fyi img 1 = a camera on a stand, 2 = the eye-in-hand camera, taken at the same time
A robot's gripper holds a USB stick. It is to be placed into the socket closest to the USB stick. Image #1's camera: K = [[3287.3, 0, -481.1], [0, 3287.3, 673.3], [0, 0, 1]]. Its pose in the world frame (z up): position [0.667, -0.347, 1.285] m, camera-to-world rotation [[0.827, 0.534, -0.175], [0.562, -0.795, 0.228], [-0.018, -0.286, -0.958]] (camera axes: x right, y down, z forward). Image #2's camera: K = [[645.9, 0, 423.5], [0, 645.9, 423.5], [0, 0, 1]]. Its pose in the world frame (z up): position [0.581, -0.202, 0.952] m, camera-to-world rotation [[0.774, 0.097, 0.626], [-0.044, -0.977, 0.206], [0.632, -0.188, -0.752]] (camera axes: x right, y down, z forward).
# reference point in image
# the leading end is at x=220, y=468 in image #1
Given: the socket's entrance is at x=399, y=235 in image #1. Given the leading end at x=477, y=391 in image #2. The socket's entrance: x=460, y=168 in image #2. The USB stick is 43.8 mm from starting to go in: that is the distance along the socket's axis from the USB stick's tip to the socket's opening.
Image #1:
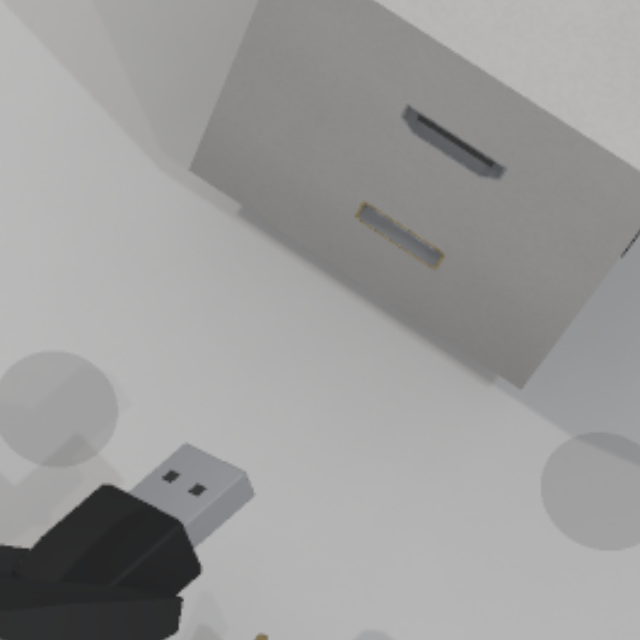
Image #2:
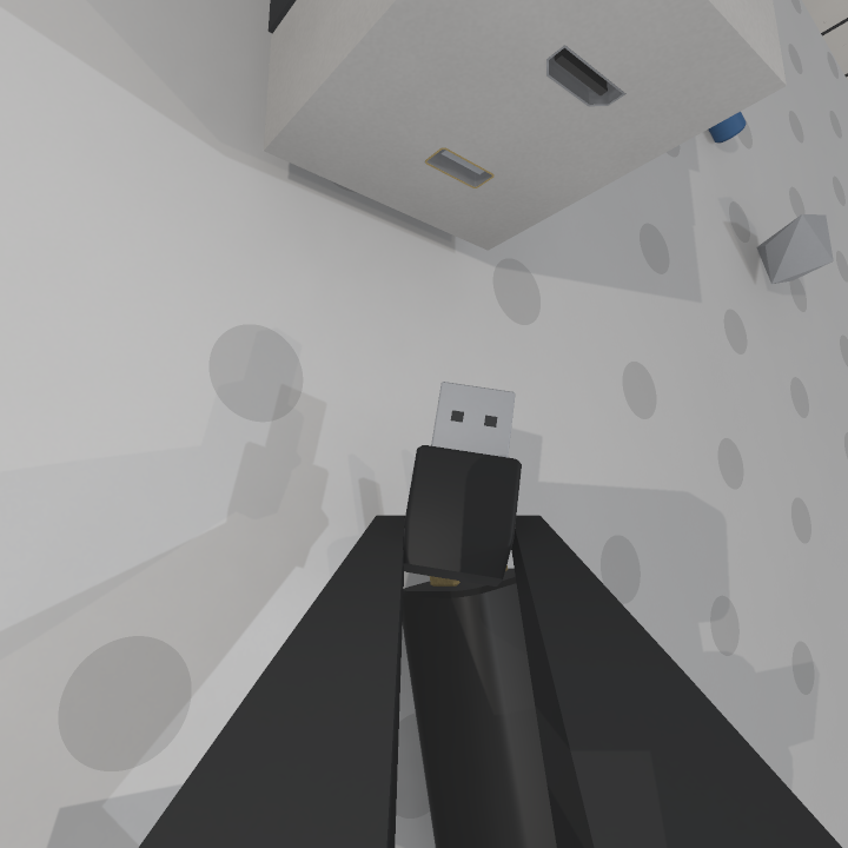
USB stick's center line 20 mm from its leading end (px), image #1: x=110, y=564
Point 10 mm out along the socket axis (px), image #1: x=358, y=290
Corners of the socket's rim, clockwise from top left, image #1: x=365, y=202, x=443, y=253, x=434, y=268, x=357, y=217
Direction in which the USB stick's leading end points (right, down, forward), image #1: [0.75, -0.63, 0.17]
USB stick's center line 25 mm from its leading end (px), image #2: x=456, y=542
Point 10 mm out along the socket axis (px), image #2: x=460, y=217
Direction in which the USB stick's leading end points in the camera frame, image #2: [0.16, -0.92, 0.36]
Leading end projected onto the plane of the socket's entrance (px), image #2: x=472, y=158
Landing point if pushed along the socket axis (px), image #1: x=404, y=223
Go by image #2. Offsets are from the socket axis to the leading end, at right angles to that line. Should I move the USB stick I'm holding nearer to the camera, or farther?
I should move it farther.
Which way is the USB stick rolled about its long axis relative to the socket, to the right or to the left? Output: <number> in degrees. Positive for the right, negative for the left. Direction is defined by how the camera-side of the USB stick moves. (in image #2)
-39.2
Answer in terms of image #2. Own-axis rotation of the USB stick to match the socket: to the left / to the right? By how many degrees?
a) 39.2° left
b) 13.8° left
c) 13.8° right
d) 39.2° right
d
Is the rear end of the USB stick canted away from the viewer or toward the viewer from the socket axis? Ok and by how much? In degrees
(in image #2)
Toward, 7.8°
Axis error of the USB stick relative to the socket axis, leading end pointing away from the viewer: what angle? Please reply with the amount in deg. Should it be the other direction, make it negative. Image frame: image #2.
7.8
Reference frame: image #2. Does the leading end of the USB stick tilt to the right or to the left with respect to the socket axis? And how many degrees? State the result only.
Right, 8.4°
